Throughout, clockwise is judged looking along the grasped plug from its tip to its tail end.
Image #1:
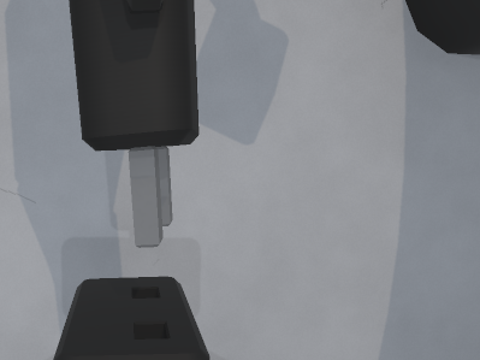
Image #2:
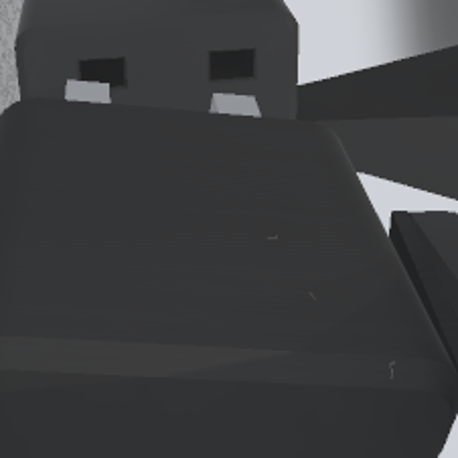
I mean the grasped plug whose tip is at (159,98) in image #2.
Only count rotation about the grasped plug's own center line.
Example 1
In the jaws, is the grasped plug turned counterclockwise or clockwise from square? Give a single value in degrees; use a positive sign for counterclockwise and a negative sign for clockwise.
10.0

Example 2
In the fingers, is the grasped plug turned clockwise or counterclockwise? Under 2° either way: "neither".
counterclockwise
